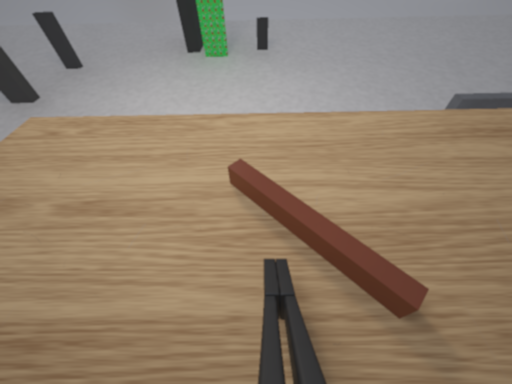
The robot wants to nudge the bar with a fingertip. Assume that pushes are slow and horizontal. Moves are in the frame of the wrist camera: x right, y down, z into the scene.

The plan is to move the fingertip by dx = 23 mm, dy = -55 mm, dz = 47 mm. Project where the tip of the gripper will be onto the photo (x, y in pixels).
(296, 187)

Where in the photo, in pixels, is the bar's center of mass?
(304, 222)

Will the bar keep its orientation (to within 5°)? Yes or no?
No

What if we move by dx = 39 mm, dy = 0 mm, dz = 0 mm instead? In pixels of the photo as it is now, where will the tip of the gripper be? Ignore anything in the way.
(333, 268)
